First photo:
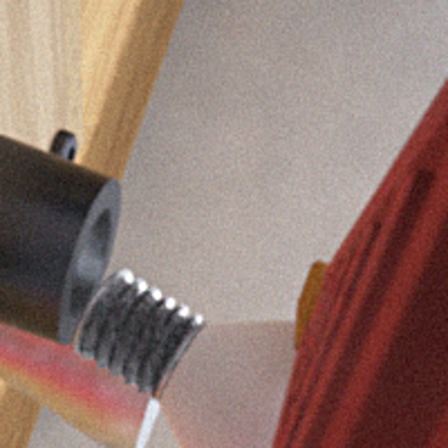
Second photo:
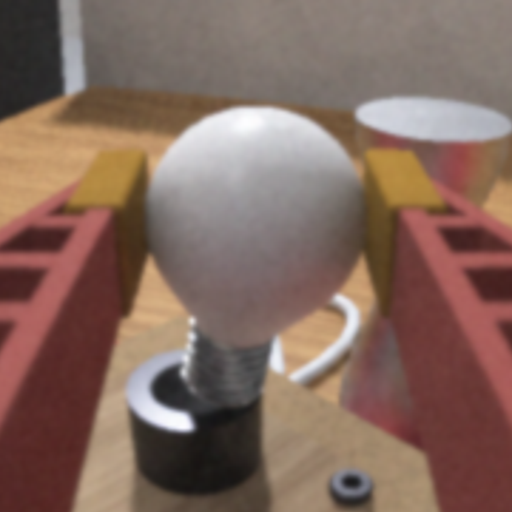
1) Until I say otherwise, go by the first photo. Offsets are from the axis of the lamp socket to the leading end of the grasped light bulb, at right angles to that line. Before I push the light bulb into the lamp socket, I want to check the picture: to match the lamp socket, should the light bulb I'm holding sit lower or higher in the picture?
higher
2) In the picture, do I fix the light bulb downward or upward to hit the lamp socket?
Fix it upward in the picture.
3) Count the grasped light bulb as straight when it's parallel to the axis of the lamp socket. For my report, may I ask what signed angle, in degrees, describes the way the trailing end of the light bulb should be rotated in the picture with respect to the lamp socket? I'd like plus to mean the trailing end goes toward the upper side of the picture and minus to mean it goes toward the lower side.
+12°
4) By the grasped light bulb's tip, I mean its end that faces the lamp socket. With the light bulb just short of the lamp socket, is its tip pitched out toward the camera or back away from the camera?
Back away from the camera
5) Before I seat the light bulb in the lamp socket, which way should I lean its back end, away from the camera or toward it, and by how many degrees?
Away from the camera, by 6 degrees.
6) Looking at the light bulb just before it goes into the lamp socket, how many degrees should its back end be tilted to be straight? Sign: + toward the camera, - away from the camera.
-6°
